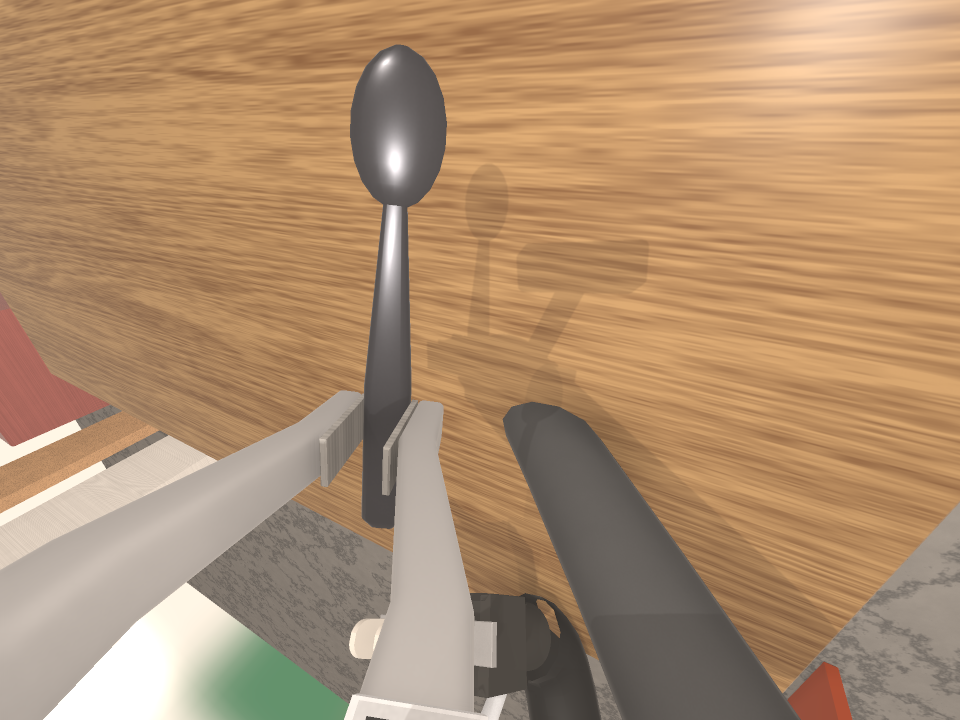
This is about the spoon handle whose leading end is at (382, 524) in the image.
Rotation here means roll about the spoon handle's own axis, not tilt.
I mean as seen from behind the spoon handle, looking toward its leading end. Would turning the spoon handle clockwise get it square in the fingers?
yes
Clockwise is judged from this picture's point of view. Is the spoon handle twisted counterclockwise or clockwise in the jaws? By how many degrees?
5° counterclockwise
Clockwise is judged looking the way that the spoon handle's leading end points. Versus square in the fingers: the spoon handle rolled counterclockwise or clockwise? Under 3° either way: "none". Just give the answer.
counterclockwise
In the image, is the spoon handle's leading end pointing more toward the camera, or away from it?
away
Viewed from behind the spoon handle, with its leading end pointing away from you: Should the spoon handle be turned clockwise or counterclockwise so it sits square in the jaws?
clockwise
